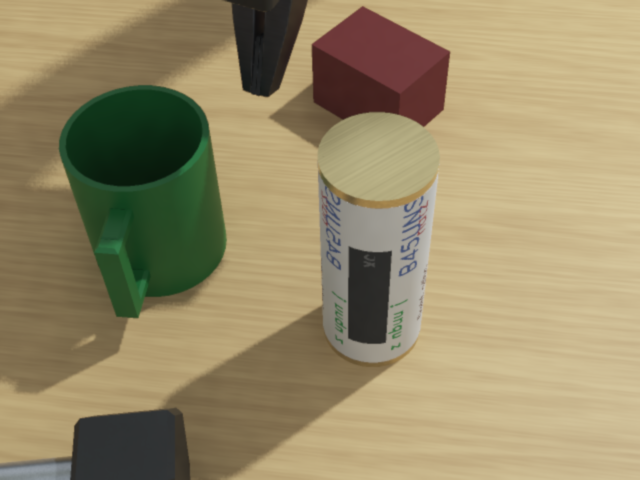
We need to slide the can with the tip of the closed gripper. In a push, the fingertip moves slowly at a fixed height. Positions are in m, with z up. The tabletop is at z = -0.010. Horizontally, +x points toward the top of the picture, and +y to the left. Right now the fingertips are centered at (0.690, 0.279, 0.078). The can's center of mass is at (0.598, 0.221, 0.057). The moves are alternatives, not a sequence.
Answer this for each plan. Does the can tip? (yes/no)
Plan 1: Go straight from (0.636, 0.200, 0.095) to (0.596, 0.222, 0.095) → yes
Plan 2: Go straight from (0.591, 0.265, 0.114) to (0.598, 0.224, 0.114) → yes
